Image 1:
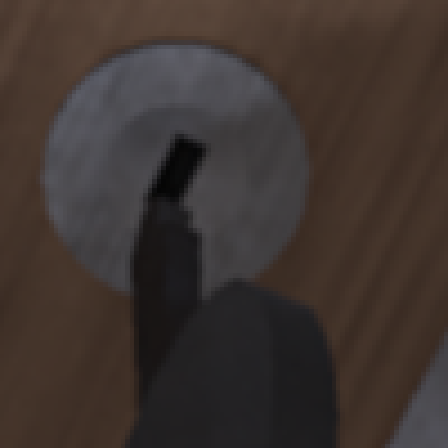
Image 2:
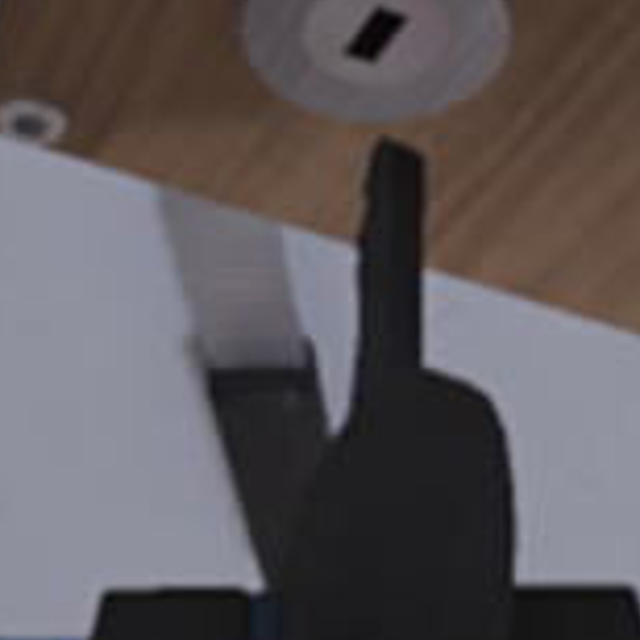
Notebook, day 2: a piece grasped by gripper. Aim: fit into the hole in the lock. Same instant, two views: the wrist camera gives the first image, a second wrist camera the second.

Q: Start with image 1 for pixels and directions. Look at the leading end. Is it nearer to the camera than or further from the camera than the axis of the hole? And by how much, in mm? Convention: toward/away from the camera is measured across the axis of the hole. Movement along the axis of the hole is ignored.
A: Nearer, 1.1 mm
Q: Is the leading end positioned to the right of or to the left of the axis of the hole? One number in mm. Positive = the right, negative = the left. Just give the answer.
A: -1.4
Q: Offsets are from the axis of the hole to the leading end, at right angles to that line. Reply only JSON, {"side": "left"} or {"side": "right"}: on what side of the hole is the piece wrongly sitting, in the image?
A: {"side": "left"}
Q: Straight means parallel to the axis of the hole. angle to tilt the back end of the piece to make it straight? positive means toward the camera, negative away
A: +6°
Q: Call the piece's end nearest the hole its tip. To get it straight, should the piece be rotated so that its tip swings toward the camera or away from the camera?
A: Away from the camera
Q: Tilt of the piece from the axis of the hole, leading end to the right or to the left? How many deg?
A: Left, 2 degrees
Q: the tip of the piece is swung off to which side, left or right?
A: left
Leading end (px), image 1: (161, 212)
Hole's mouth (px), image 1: (175, 173)
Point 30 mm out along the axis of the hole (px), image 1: (186, 338)
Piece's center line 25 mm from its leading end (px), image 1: (179, 403)
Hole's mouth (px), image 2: (375, 35)
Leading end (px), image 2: (392, 148)
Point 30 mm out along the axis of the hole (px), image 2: (373, 352)
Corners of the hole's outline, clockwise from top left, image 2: (376, 4), (410, 16), (373, 64), (341, 53)
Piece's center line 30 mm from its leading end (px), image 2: (379, 493)
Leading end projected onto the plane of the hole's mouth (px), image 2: (391, 44)
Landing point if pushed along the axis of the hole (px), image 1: (159, 161)
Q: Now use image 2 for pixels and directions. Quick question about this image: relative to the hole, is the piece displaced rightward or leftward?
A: It's displaced rightward.
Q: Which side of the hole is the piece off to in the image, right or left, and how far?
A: Right, 1.4 mm
